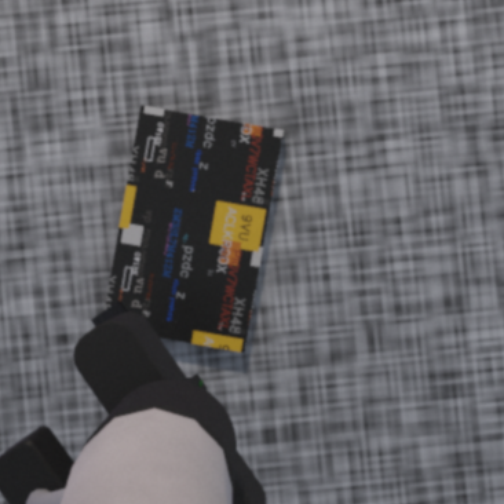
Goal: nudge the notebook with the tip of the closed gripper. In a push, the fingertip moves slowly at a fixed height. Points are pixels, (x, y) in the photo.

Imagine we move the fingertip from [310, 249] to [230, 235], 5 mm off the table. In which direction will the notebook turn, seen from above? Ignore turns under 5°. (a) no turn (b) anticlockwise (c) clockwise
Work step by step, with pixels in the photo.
In the photo, it goes mostly left.
The center of mass is at [193, 229].
The push's line passes through the center of mass.
Pushing left, through the center of mass, slides it with almost no turn.
Answer: a
